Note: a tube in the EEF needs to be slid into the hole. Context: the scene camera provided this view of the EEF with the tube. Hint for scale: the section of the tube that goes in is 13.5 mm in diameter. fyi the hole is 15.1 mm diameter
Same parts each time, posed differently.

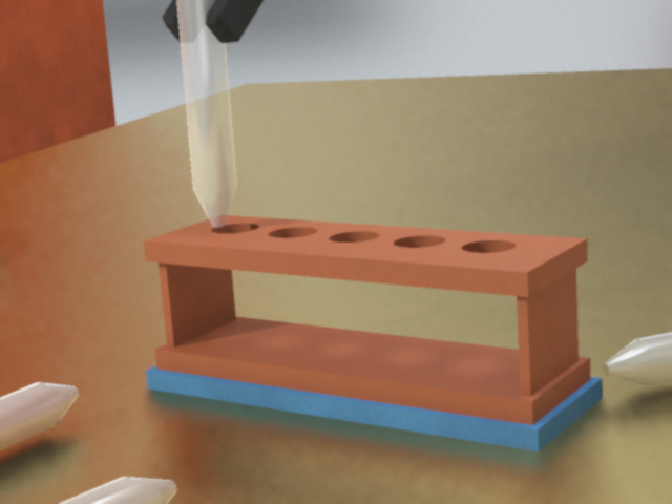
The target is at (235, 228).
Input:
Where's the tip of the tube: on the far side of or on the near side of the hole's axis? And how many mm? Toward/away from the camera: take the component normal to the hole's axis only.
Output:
Near side, 2 mm
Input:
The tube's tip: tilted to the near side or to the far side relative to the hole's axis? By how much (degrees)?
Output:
Near side, 3°

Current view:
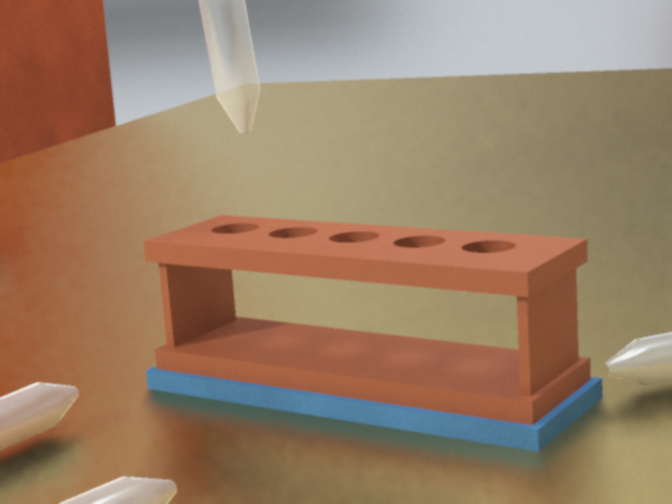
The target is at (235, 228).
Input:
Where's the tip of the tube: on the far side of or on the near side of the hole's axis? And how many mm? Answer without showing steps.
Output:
Near side, 1 mm
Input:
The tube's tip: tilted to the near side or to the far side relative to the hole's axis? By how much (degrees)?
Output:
Near side, 1°

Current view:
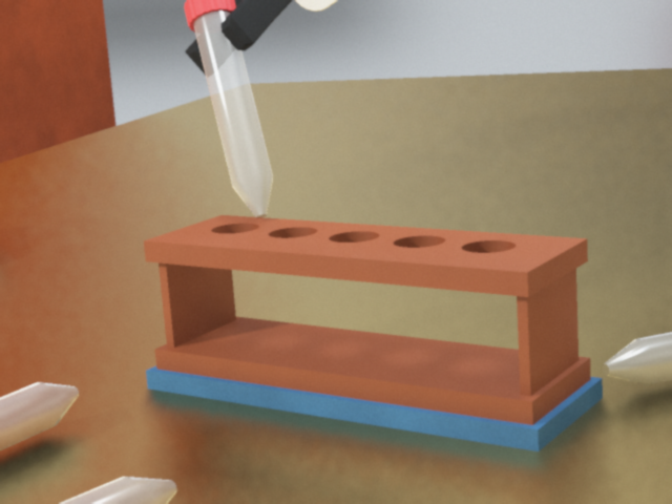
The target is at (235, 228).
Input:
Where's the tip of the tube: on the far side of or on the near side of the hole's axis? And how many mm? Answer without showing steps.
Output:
Far side, 8 mm
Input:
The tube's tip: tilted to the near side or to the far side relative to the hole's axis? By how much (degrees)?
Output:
Near side, 30°

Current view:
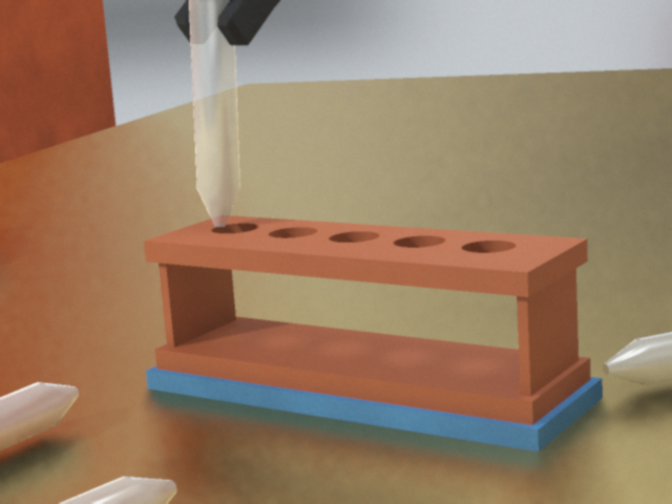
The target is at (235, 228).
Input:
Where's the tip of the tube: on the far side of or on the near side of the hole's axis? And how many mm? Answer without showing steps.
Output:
Far side, 2 mm
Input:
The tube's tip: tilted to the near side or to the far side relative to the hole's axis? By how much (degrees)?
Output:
0°

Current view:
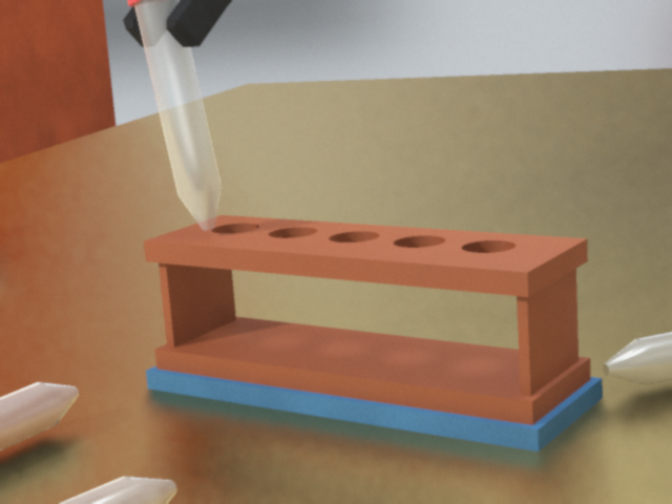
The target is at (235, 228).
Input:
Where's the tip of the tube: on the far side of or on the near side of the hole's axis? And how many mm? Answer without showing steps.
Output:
Near side, 10 mm
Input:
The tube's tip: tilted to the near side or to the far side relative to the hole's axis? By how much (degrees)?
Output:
Near side, 9°

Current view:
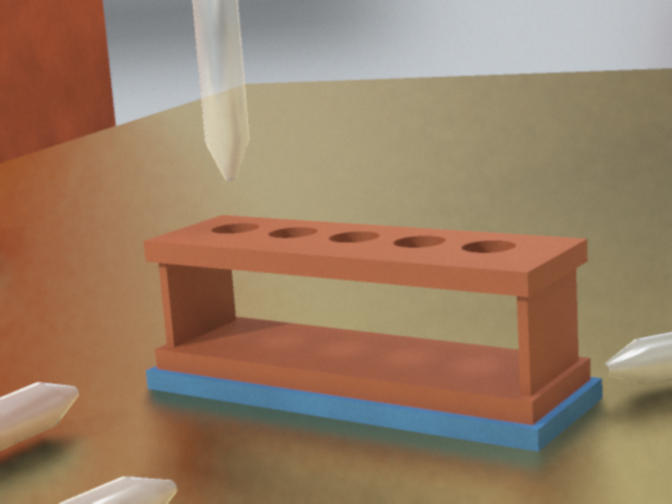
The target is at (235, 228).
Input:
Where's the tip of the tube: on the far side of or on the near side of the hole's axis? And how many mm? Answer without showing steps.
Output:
0 mm
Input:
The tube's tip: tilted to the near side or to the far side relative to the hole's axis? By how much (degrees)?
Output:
0°

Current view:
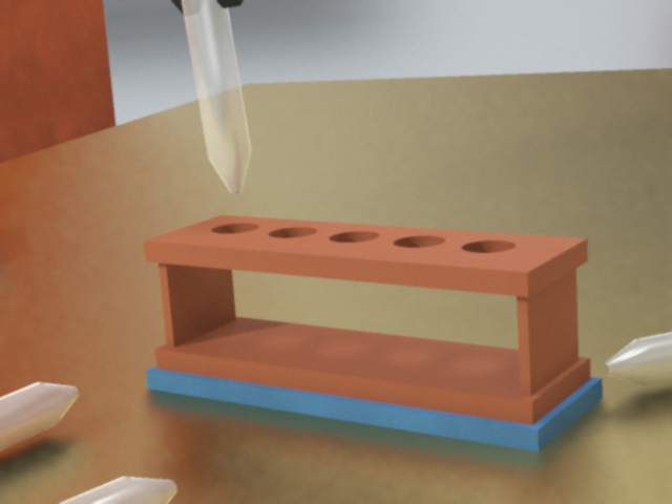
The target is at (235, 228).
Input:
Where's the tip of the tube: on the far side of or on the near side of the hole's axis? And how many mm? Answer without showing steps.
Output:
Far side, 1 mm
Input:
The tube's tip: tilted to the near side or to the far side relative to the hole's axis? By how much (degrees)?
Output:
Near side, 4°

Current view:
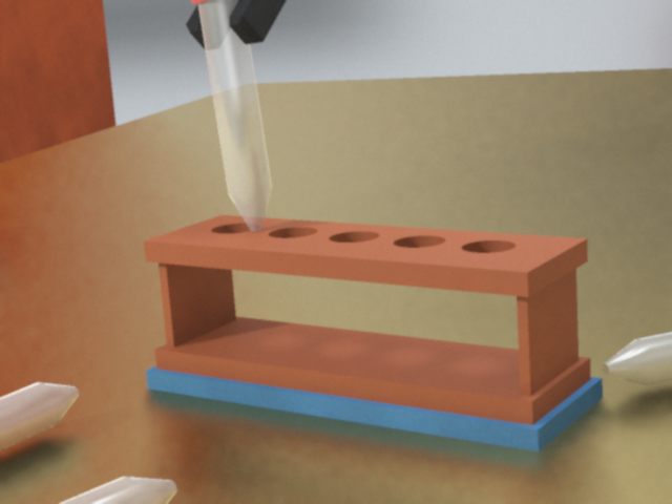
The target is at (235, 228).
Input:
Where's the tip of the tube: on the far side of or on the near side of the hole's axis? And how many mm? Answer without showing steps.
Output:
Near side, 7 mm
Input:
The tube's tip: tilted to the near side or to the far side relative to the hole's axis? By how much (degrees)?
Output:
Near side, 4°
